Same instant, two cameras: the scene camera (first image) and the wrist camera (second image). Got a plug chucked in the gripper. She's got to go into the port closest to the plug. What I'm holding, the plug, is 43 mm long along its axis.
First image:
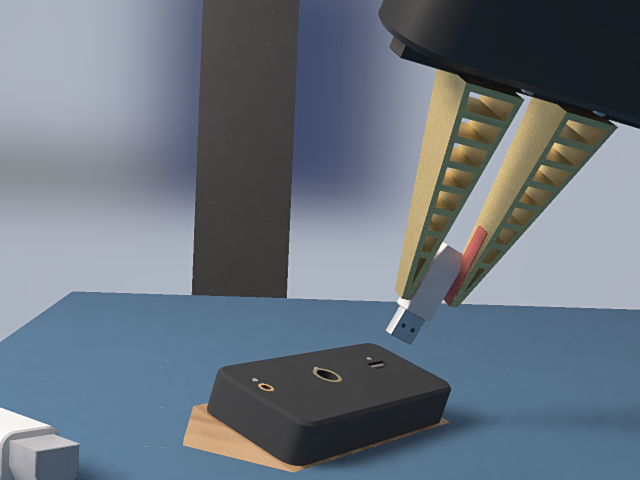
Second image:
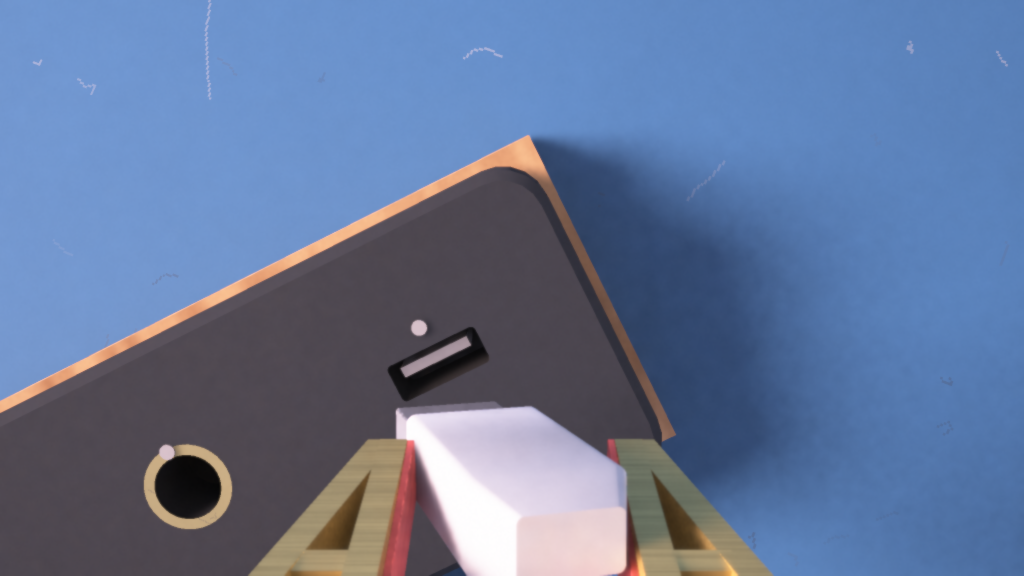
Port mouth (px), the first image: (379, 364)
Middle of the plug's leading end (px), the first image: (398, 337)
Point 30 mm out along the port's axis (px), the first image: (401, 298)
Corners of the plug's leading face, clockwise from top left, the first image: (385, 330), (405, 341), (411, 345), (390, 334)
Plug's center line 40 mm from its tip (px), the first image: (448, 253)
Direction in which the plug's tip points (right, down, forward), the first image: [-0.50, 0.86, 0.03]
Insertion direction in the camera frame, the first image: [-0.29, 0.93, 0.22]
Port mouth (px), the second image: (438, 364)
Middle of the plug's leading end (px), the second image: (447, 423)
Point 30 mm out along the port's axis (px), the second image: (418, 430)
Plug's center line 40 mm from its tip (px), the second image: (559, 534)
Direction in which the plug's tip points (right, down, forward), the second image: [-0.28, -0.10, 0.95]
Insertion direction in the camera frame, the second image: [0.00, -0.15, 0.99]
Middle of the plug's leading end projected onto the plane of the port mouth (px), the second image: (453, 393)
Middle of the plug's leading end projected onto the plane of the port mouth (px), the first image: (387, 369)
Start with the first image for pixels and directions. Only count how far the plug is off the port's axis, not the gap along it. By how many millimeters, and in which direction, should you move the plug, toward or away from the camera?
2.0 mm away from the camera
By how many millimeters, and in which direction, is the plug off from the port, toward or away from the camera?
2.0 mm toward the camera
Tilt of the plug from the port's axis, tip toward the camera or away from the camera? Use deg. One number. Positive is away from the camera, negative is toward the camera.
-12
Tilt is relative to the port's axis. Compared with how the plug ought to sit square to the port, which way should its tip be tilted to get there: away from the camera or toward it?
Away from the camera
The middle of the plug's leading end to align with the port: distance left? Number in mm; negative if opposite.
+3.8
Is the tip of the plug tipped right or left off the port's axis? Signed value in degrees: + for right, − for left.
-12
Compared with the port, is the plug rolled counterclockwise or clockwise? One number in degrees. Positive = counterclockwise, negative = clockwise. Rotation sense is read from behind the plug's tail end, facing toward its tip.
-27
